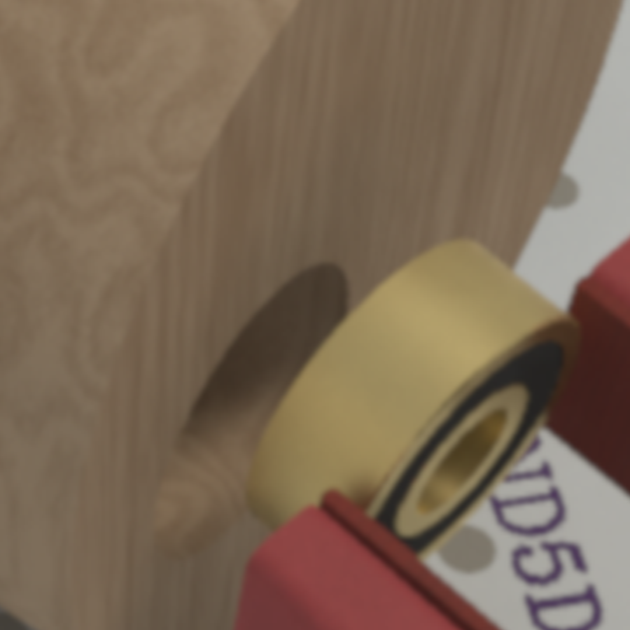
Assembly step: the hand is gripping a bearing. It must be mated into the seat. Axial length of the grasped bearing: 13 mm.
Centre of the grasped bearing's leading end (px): (367, 383)
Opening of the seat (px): (254, 414)
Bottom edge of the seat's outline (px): (170, 559)
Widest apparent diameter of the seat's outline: 338 px
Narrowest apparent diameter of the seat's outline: 108 px
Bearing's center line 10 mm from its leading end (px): (438, 442)
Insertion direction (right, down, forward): [-0.80, -0.51, 0.32]
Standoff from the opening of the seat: 11.4 mm
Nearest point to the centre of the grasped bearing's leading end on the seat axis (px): (341, 464)
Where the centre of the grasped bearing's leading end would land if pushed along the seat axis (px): (277, 332)

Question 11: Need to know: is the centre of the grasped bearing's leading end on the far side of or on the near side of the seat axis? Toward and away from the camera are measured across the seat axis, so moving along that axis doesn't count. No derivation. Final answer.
Near side

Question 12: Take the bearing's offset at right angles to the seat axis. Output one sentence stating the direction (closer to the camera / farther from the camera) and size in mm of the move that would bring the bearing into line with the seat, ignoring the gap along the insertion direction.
Move it 6.8 mm farther from the camera.

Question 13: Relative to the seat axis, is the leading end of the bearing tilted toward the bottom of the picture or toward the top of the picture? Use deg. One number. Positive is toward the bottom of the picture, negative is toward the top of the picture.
-9

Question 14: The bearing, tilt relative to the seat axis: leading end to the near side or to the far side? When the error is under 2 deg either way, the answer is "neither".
neither

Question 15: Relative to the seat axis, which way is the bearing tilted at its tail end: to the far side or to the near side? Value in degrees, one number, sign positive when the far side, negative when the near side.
-2
